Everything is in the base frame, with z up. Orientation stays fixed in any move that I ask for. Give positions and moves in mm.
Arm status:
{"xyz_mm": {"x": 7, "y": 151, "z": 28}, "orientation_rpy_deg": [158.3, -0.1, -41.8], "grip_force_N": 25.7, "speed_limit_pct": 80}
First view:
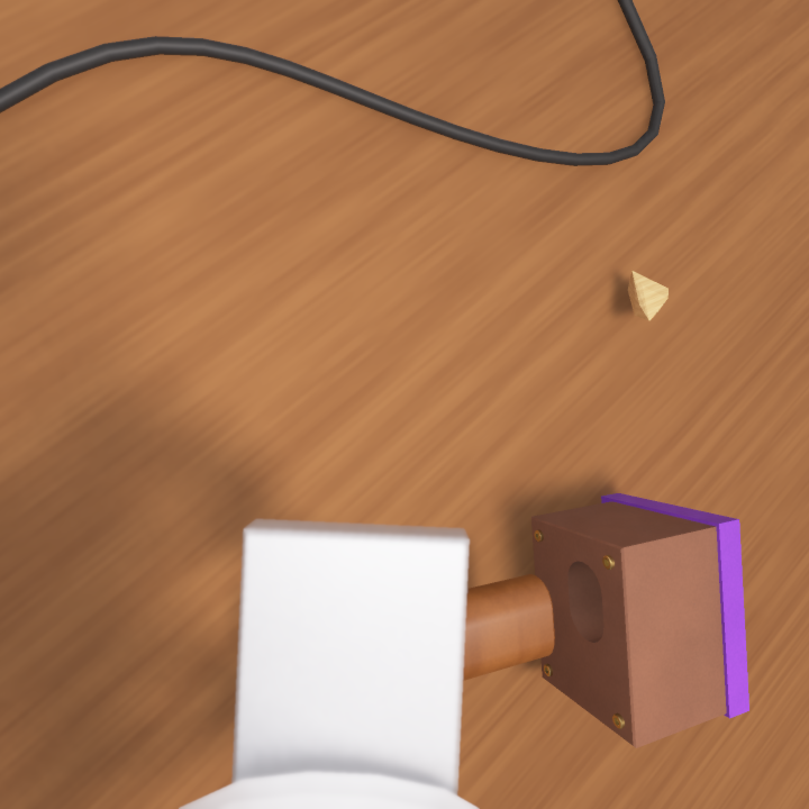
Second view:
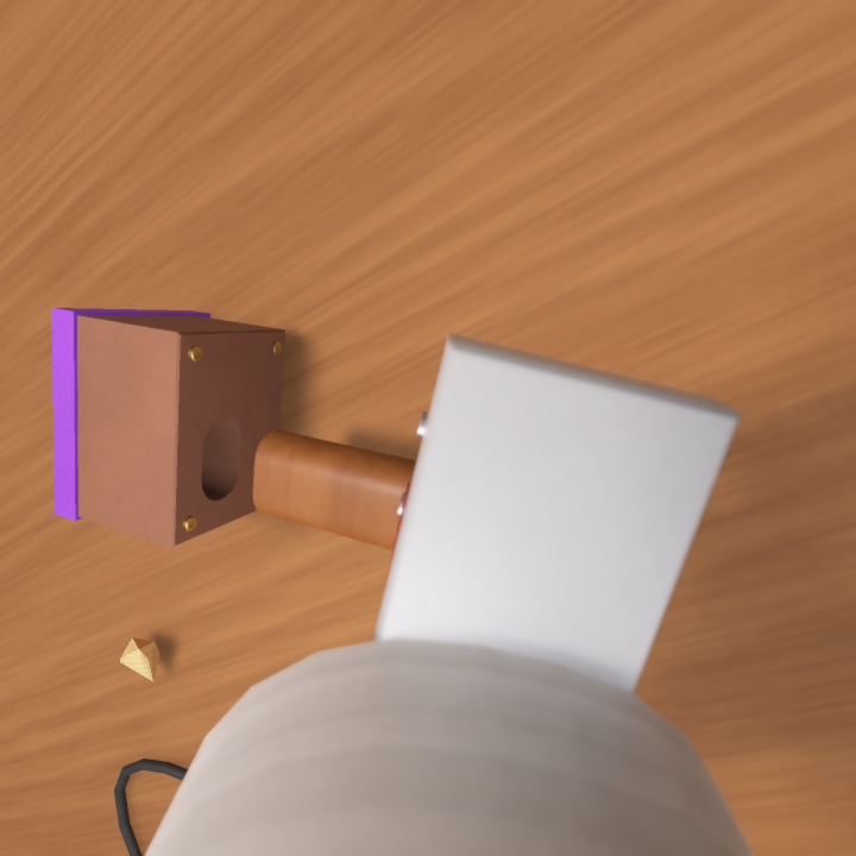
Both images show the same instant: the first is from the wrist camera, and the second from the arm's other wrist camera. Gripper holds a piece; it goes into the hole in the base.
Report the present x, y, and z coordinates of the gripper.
{"x": 7, "y": 151, "z": 28}

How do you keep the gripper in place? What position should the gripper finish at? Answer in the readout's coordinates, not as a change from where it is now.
{"x": 7, "y": 151, "z": 28}
